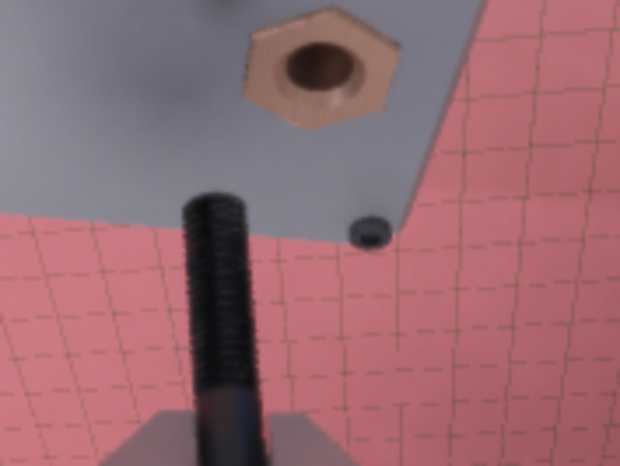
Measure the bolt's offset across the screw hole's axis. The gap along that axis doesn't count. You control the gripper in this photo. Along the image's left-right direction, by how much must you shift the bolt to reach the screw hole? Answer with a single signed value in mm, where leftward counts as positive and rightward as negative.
-12.7 mm

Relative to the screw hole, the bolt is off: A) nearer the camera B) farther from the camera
B

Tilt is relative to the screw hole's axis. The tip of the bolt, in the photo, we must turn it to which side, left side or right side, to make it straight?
right

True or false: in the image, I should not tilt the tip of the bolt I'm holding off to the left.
True

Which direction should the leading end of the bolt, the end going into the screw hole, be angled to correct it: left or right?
right

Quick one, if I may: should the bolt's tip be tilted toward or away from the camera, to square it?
Away

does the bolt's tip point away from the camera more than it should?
no
